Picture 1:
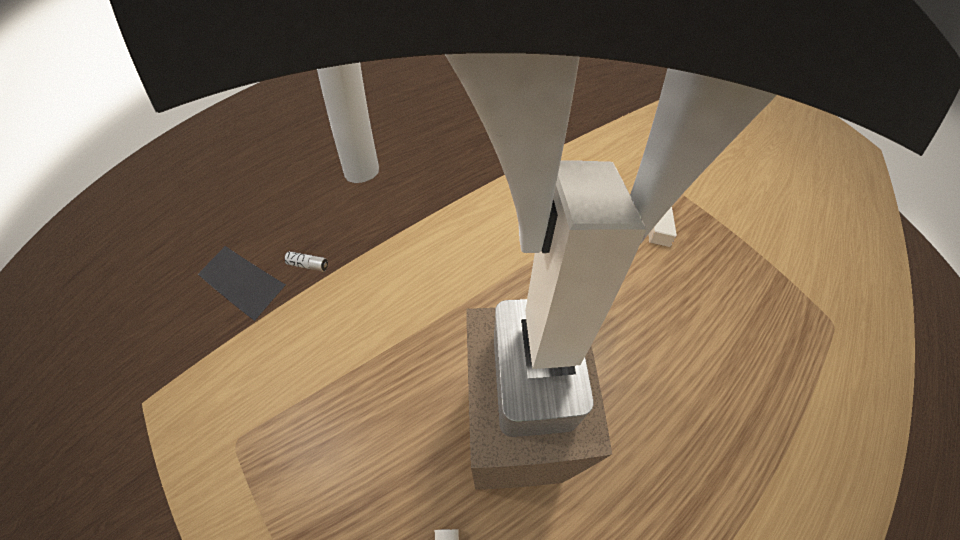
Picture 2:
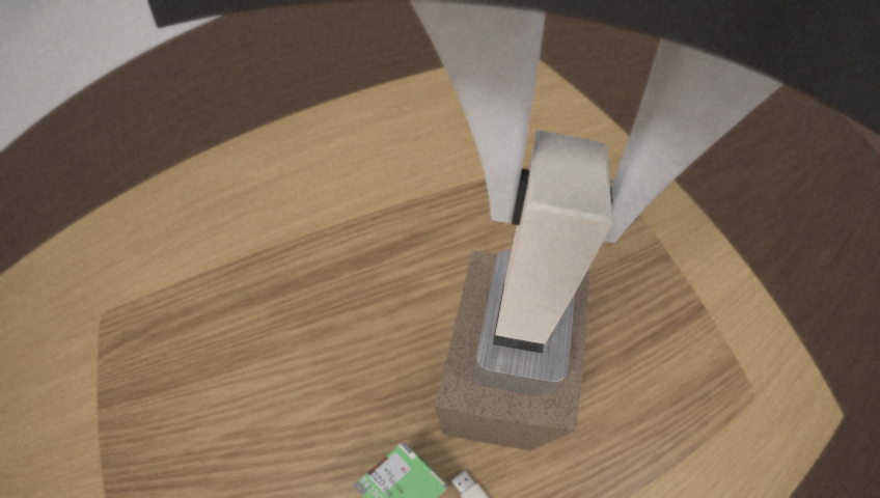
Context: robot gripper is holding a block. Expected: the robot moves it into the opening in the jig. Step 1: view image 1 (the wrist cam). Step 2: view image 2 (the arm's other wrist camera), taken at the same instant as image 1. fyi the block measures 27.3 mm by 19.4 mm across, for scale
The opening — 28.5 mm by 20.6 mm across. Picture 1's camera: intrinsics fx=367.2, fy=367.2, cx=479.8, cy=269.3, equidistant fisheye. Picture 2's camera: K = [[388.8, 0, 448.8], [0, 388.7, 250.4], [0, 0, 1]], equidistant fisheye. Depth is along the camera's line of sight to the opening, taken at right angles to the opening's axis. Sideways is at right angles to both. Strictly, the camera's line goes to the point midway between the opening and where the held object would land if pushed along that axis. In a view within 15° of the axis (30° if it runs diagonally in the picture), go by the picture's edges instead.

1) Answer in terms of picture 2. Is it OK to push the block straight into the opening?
Yes. It's lined up and straight, so slide it straight in.

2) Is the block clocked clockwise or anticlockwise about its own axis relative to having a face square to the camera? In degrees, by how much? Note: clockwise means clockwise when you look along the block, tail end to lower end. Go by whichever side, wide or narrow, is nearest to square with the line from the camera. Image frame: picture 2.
11 degrees anticlockwise
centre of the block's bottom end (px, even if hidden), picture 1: (551, 338)
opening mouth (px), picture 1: (547, 346)
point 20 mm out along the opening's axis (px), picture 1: (555, 322)
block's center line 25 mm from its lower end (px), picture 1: (562, 304)
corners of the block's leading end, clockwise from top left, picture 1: (527, 313), (566, 311), (577, 364), (534, 367)
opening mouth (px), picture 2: (522, 317)
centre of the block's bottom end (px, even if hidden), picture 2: (524, 309)
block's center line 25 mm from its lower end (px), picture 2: (535, 278)
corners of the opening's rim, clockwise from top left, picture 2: (504, 283), (550, 291), (542, 353), (492, 344)
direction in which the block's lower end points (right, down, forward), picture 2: [0.01, 0.55, 0.84]
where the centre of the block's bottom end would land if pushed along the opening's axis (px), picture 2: (521, 316)
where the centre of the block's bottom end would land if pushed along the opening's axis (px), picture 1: (548, 346)

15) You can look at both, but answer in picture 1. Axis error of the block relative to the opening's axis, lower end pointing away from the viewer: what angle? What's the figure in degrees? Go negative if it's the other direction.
0
